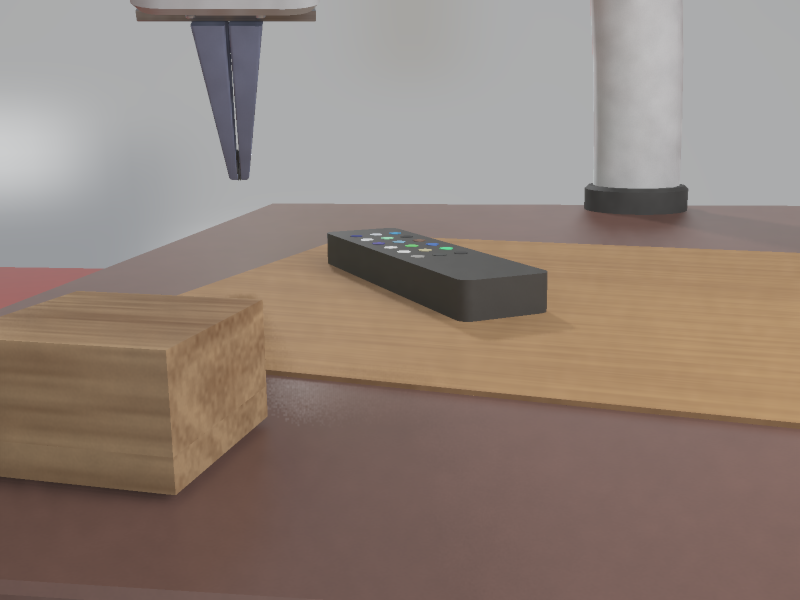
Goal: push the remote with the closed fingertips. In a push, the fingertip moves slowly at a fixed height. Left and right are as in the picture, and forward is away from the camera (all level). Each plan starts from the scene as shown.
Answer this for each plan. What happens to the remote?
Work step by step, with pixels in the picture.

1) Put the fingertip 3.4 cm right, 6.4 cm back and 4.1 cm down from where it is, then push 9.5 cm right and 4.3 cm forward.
Center of mass: (421, 266)
Path: (289, 267) to (470, 252)
Looking along the push, its line passes 2.1 cm left of the center of mass.
Pushing on the left turns it clockwise.
Answer: It slides, and turns clockwise by about 40° (seen from above).

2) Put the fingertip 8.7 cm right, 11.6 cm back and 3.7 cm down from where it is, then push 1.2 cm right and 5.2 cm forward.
Center of mass: (421, 266)
Path: (392, 278) to (417, 258)
Looking along the push, its line passes 0.1 cm left of the center of mass.
The fingertip meets that side 52° from head-on, so it slides along it, and the force ends up right of the center of mass.
That turns it counterclockwise.
Answer: It slides, and turns counterclockwise by about 10° (seen from above).

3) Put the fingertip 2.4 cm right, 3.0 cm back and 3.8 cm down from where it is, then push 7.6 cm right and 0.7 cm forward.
Center of mass: (421, 266)
Path: (277, 252) to (418, 249)
Looking along the push, its line passes 3.4 cm left of the center of mass.
Pushing on the left turns it clockwise.
Answer: It slides, and turns clockwise by about 25° (seen from above).

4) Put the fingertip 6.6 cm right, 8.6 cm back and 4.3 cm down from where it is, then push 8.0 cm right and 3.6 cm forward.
Center of mass: (421, 266)
Path: (348, 280) to (505, 265)
Looking along the push, its line passes 1.2 cm right of the center of mass.
Pushing on the right turns it counterclockwise.
Answer: It slides, and turns counterclockwise by about 45° (seen from above).

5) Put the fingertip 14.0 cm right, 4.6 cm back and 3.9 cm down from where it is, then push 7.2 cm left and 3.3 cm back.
Center of mass: (421, 266)
Path: (494, 257) to (354, 269)
Looking along the push, its line passes 0.6 cm left of the center of mass.
Pushing on the left turns it clockwise.
Answer: It slides, and turns clockwise by about 40° (seen from above).

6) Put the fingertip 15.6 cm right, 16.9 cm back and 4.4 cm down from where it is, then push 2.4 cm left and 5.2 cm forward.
Center of mass: (421, 266)
Path: (568, 321) to (493, 294)
Looking along the push, its line passes 0.3 cm right of the center of mass.
That leaves almost no lever to turn it.
Answer: It slides along with almost no turn.

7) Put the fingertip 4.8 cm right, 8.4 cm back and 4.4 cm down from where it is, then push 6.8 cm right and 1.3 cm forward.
Center of mass: (421, 266)
Path: (311, 281) to (450, 275)
Looking along the push, its line passes 1.6 cm right of the center of mass.
Pushing on the right turns it counterclockwise.
Answer: It slides, and turns counterclockwise by about 25° (seen from above).

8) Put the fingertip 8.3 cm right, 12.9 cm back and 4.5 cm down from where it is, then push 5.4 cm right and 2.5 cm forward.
Center of mass: (421, 266)
Path: (382, 303) to (500, 290)
Looking along the push, its line passes 5.8 cm right of the center of mass.
Pushing on the right turns it counterclockwise.
Answer: It slides, and turns counterclockwise by about 20° (seen from above).
